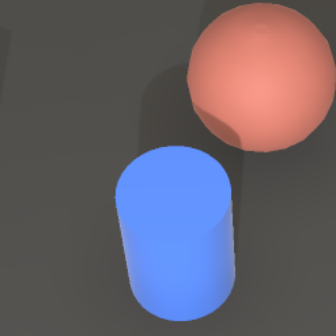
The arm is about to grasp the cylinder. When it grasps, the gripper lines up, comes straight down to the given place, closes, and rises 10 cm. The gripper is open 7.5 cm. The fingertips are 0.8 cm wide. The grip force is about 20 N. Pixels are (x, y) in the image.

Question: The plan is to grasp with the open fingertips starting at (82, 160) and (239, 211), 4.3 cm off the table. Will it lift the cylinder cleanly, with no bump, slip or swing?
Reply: No.
